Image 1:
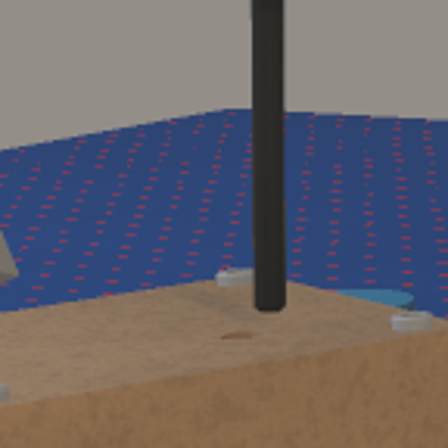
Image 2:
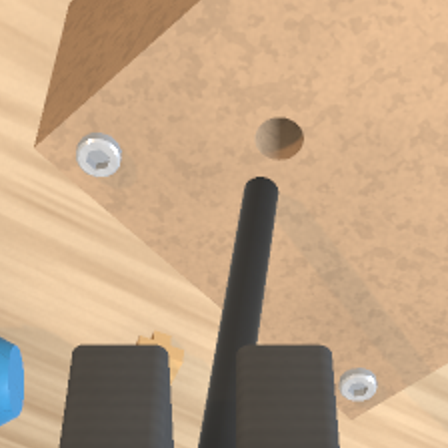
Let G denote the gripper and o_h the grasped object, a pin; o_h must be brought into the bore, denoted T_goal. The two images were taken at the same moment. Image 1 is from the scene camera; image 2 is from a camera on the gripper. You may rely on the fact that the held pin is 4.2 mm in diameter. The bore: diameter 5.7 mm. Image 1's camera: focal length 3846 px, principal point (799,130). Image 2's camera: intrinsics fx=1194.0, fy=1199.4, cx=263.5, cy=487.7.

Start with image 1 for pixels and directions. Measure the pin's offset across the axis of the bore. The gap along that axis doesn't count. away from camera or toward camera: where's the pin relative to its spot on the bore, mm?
away from camera, 4.7 mm

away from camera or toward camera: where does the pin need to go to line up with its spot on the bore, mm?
toward camera, 4.7 mm

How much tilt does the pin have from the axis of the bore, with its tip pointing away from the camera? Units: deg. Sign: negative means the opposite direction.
2.9

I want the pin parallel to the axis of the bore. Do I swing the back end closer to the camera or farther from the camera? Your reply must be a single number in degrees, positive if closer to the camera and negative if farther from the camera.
-2.9

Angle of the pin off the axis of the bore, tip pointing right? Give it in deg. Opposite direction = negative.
-3.8

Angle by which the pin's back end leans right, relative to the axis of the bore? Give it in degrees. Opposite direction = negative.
3.8

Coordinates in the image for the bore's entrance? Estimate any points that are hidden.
(244,335)

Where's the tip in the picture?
(269,310)

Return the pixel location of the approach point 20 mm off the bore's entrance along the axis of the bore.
(232,179)

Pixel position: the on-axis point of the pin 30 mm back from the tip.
(268,80)

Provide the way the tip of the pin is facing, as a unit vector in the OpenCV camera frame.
[-0.02, 0.98, 0.17]

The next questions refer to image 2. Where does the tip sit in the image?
(261,188)

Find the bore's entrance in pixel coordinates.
(279,139)

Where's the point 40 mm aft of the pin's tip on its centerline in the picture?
(224,420)

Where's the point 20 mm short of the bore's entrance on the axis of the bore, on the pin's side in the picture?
(278,244)

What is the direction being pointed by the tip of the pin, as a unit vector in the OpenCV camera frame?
[0.09, -0.73, 0.68]

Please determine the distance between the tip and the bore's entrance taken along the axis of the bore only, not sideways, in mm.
2.0 mm

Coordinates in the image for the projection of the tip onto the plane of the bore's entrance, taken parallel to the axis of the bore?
(262,179)

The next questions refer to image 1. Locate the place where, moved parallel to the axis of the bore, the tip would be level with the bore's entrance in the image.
(270,326)

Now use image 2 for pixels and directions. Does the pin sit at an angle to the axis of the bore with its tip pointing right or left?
right

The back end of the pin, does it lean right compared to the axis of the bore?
no

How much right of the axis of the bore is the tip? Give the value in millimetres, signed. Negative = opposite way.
-2.0

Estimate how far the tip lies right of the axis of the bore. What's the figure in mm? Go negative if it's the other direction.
-2.0
